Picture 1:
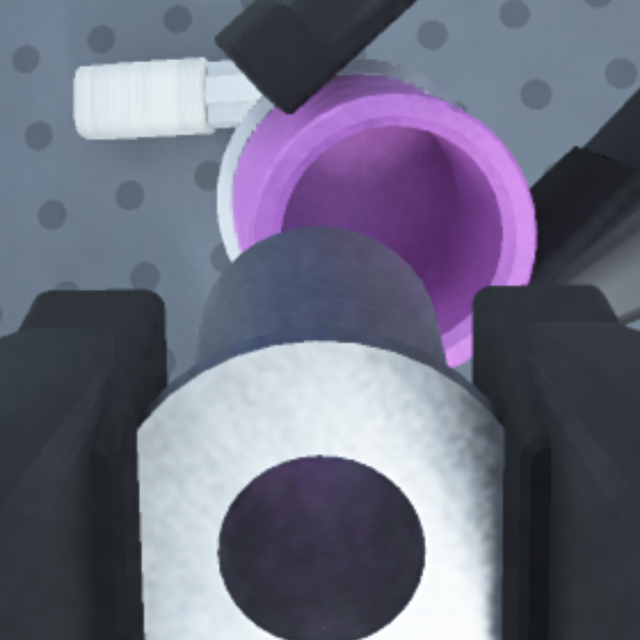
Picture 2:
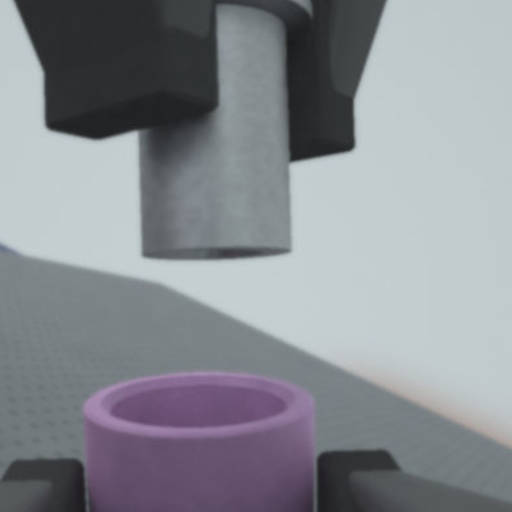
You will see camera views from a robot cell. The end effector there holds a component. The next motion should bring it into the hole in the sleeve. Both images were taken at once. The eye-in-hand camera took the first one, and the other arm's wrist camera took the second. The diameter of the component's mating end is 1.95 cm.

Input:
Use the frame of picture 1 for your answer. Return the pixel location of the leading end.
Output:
[318, 341]
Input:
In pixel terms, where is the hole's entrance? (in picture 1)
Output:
[395, 240]
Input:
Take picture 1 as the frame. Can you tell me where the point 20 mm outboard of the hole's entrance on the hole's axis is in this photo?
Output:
[443, 293]
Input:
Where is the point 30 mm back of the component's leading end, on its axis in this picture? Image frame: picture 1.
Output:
[321, 542]
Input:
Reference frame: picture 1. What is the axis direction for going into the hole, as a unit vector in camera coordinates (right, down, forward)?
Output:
[-0.12, -0.05, 0.99]
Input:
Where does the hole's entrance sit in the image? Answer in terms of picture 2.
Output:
[198, 398]
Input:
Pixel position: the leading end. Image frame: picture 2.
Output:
[216, 254]
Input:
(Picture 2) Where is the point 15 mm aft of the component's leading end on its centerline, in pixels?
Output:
[213, 138]
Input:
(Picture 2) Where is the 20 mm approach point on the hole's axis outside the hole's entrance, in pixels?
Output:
[193, 231]
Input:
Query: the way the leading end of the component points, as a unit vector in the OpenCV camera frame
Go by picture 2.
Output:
[0.03, 1.00, -0.01]
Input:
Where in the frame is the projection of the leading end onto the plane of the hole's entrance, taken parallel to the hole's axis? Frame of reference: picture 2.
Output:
[219, 377]
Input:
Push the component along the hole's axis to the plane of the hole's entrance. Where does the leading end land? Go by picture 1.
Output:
[294, 291]
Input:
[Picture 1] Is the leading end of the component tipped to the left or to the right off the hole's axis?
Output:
right
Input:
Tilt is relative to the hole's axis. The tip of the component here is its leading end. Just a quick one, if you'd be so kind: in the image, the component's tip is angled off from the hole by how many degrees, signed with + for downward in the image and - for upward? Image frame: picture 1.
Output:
-7°
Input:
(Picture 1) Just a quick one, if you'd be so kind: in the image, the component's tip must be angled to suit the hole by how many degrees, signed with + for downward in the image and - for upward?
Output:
+7°
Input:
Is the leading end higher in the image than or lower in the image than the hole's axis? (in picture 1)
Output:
lower
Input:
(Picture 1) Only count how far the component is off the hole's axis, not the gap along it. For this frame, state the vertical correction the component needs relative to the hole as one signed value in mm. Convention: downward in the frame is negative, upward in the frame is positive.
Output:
+4.6 mm
